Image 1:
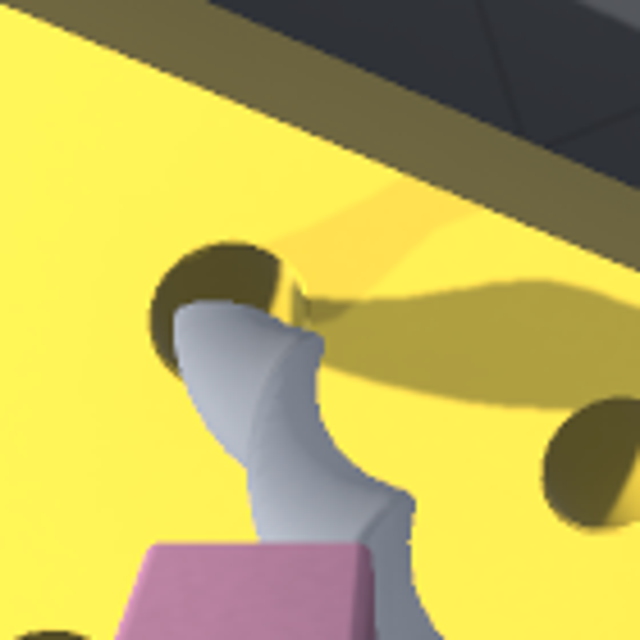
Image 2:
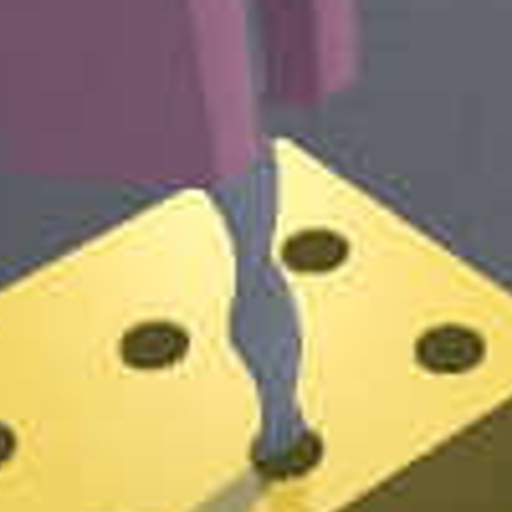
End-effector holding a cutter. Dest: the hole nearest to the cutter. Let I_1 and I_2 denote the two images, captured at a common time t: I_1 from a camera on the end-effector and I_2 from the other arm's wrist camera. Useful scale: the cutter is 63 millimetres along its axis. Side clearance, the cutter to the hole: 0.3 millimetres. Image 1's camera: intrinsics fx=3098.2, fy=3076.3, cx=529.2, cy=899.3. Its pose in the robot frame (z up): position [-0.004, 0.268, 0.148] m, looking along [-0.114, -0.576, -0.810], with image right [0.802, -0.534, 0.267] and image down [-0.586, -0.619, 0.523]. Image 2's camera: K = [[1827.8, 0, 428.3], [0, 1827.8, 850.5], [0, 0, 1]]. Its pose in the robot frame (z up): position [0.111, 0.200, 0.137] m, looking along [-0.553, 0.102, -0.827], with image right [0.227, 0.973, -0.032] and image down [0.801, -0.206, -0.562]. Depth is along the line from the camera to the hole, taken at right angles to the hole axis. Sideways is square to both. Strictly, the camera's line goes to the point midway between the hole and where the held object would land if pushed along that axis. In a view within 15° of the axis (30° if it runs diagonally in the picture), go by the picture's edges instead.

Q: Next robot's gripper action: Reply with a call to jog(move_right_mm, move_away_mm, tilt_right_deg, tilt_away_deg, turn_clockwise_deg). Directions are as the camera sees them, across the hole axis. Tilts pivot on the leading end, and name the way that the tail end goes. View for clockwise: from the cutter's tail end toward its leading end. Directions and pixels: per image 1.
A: jog(0.0, -0.2, 0, -1, 0)
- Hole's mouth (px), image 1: (230, 317)
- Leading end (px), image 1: (239, 335)
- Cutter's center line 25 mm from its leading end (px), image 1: (373, 592)
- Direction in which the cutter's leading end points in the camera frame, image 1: [-0.28, -0.54, 0.80]
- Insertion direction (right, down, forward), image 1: [-0.27, -0.52, 0.81]
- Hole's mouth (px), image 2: (285, 451)
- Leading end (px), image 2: (281, 438)
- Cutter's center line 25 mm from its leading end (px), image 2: (243, 205)
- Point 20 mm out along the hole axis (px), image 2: (261, 273)
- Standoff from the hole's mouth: 1.7 mm
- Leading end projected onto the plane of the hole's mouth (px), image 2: (283, 452)
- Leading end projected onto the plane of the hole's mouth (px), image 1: (232, 321)
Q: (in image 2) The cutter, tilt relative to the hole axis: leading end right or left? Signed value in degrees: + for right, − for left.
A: 1
